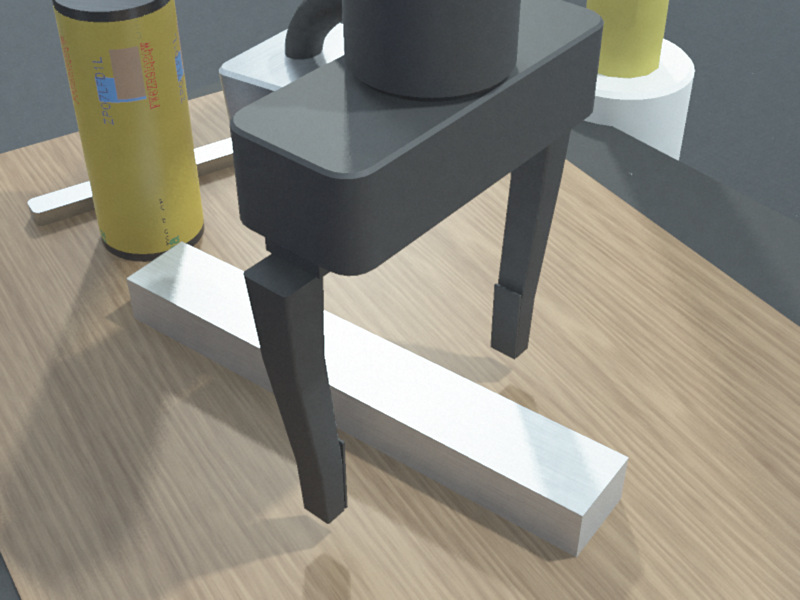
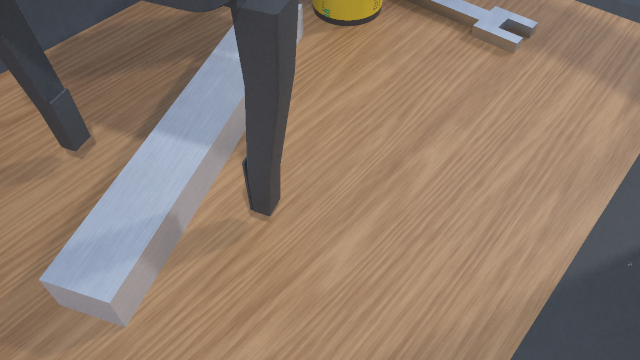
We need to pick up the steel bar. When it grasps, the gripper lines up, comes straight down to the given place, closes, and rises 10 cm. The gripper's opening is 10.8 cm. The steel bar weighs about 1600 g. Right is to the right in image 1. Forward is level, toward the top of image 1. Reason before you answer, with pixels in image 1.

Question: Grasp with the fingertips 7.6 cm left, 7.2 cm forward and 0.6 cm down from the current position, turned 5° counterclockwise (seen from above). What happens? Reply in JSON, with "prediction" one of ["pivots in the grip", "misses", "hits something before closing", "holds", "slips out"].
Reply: Open fingertips: [174, 385] and [329, 262]
Their height above the table: 0.7 cm
Way in: the body of the gripper hits the can at [95, 13].
Answer: {"prediction": "hits something before closing"}
